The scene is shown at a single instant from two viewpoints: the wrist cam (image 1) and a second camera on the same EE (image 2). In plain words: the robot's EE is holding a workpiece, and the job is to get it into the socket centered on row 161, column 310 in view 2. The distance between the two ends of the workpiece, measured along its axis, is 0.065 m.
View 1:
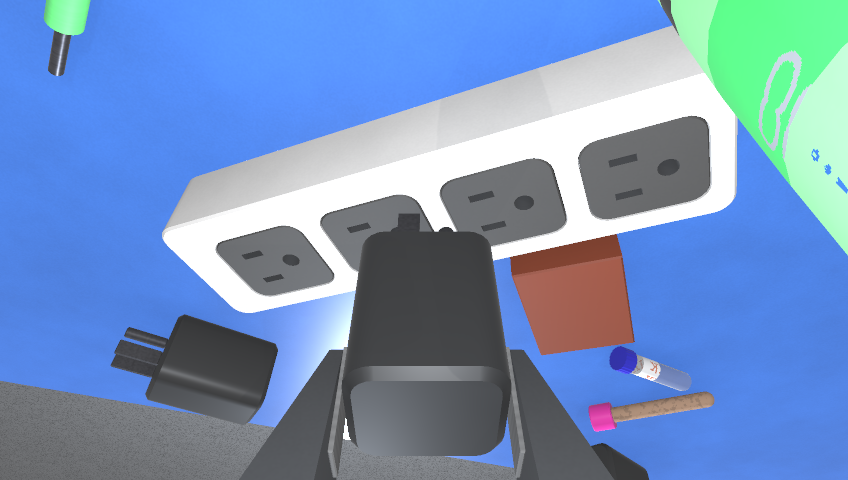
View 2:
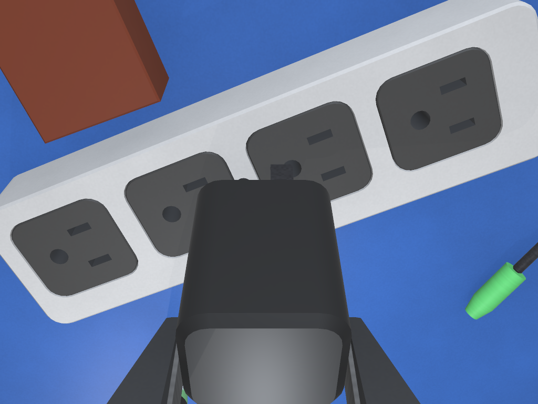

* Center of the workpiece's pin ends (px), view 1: (426, 232)
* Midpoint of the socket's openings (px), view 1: (382, 237)
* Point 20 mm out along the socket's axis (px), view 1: (375, 287)
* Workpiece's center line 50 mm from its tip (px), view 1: (426, 362)
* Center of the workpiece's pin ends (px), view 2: (263, 183)
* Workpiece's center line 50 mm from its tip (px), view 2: (263, 313)
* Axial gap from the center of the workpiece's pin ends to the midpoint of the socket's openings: 2.4 mm
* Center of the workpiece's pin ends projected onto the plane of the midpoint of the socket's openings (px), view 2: (263, 180)
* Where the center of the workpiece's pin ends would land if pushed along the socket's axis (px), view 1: (426, 226)
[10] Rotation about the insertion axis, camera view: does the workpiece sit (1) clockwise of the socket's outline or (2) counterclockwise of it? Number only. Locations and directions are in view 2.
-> 1
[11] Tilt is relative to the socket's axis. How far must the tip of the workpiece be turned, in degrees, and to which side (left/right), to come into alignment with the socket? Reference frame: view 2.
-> 4 degrees, left
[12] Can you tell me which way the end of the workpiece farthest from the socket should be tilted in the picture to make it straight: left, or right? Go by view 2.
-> Right
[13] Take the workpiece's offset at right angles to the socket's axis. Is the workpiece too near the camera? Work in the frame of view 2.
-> No
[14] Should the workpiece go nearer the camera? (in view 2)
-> Yes
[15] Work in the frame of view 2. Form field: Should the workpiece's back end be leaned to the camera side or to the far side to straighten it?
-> The back end should be leaned 8° to the camera side.
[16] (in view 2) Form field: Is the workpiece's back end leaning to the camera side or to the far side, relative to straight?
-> The back end leans 8° to the far side.
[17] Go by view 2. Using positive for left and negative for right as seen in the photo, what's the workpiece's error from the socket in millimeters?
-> +14.8 mm
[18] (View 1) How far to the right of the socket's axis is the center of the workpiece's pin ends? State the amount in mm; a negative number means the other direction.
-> 13.4
